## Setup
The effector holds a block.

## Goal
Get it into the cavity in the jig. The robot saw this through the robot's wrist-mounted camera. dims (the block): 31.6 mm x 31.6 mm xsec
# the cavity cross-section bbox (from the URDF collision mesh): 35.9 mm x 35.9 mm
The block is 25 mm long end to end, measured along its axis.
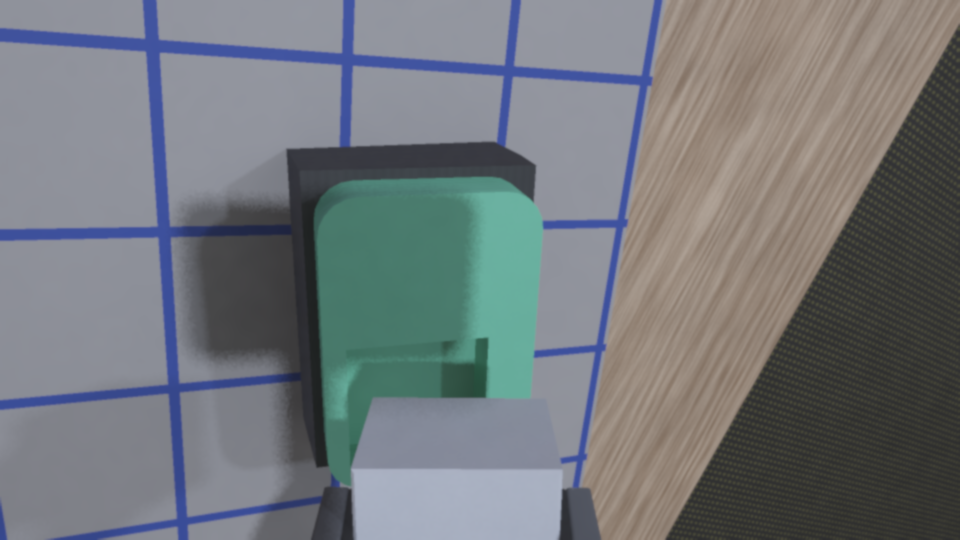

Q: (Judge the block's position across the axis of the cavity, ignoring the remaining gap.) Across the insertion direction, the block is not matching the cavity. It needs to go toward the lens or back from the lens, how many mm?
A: Back from the lens, 14.2 mm.
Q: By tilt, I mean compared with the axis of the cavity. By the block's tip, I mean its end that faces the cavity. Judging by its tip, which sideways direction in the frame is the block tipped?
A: Right
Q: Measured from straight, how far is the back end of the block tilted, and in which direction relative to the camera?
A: 10°, toward the camera
